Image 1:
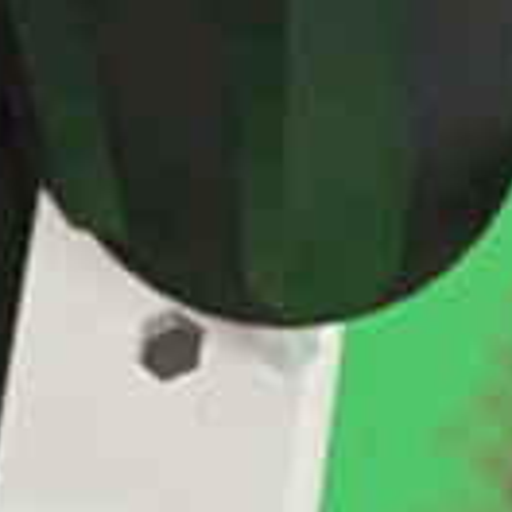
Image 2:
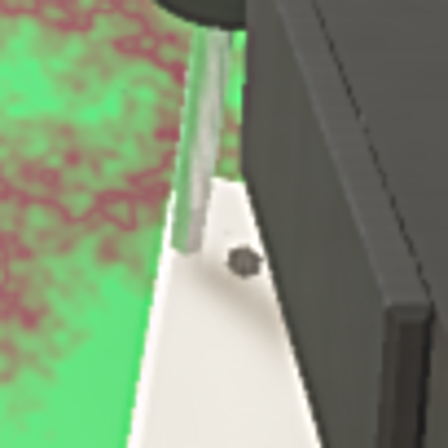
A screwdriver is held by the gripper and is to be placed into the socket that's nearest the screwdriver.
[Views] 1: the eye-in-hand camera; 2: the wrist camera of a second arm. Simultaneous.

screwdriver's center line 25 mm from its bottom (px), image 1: (287, 237)
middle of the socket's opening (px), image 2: (244, 261)
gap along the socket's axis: 3 mm
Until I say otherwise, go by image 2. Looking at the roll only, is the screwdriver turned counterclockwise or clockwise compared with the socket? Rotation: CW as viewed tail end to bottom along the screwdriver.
counterclockwise
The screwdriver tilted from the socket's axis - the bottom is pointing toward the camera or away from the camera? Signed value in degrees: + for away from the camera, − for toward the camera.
-1
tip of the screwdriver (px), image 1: (287, 339)
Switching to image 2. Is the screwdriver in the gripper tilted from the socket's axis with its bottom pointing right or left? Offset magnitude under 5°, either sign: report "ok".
ok
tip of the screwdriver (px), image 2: (185, 241)
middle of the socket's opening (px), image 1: (169, 345)
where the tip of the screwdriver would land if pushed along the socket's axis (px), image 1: (287, 349)
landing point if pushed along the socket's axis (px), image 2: (183, 254)
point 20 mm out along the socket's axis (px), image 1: (150, 262)
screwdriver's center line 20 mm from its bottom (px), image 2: (199, 139)
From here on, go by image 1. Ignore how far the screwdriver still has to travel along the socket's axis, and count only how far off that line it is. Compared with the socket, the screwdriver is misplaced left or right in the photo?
Right
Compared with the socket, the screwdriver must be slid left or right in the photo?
Left
